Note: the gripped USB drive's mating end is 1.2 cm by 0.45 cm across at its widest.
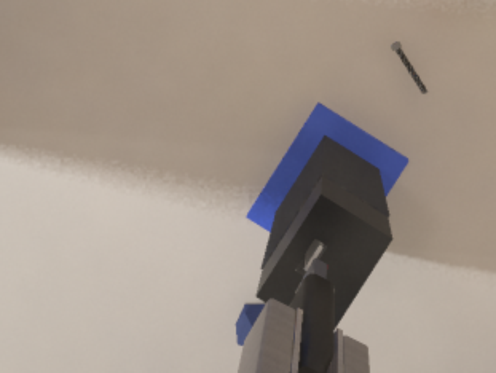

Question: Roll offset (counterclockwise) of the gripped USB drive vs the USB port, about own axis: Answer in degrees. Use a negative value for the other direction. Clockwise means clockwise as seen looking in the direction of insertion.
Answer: 4
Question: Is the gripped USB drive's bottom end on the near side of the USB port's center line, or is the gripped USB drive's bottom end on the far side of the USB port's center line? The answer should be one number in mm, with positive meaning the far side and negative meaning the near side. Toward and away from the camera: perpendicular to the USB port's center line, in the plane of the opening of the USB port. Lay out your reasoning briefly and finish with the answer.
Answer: Tip at [311, 277], USB port at [311, 258]
Gap along the axis ≈ 6.9 mm
Pushed straight in, it lands at [312, 264]
Its miss has a component of 6.0 px to the far side
Scale that way ≈ 3.05 px/mm
Offset = 6.0 / 3.05 = 2.0 mm
Final answer: 2.0
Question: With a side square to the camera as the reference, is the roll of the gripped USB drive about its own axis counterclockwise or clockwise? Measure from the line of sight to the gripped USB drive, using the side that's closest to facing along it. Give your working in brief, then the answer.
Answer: Across its tip, its midline runs from [305, 273] to [317, 280]
Square to the camera, that would run from [304, 276] to [318, 277]
So it's rolled about 24° clockwise
Final answer: Clockwise
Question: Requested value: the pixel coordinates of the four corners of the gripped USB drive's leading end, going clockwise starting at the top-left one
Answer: [314, 256], [327, 263], [308, 297], [295, 290]
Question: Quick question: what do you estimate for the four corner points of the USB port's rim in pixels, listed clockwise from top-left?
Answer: [315, 238], [327, 246], [307, 278], [294, 270]
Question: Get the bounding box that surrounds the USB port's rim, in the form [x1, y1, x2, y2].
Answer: [294, 238, 327, 278]
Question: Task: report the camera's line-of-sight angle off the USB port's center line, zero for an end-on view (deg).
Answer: 30
